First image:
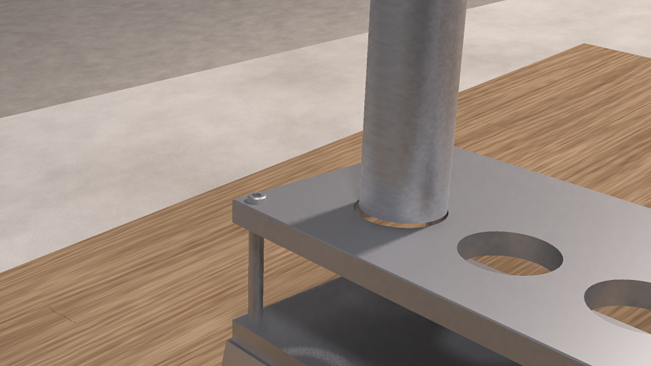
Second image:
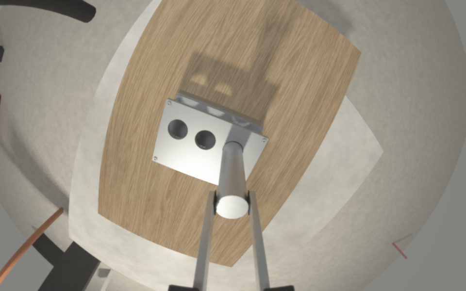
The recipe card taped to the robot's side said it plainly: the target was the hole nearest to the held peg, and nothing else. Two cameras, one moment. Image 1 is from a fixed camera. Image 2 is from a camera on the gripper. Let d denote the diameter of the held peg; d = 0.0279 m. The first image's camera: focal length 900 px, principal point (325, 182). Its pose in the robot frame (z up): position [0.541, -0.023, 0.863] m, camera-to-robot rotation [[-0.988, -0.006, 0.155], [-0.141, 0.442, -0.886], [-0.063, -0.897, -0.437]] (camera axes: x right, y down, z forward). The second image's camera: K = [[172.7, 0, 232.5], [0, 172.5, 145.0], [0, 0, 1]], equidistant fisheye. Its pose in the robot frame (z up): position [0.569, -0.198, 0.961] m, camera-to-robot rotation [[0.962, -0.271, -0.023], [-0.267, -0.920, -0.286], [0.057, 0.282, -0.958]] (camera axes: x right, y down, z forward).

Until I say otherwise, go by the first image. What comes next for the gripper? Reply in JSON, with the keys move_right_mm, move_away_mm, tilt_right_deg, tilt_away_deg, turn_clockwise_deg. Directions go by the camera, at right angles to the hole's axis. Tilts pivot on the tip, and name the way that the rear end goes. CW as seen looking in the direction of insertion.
{"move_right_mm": -0.6, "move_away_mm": 0.3, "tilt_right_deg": 0, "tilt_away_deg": 0, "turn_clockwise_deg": 0}

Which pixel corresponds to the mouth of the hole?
(400, 209)

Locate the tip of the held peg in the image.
(403, 206)

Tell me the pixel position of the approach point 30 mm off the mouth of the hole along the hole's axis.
(407, 117)

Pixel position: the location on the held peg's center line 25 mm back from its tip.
(408, 130)

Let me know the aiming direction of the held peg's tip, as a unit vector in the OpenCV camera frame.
[-0.04, 0.94, 0.35]

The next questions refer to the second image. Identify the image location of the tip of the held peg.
(232, 151)

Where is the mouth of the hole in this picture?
(232, 150)

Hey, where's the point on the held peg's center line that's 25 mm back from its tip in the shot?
(232, 159)

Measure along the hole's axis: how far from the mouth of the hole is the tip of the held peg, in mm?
1 mm

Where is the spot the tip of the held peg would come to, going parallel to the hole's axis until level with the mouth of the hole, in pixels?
(232, 150)

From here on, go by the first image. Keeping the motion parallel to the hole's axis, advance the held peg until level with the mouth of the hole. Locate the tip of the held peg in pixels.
(402, 209)
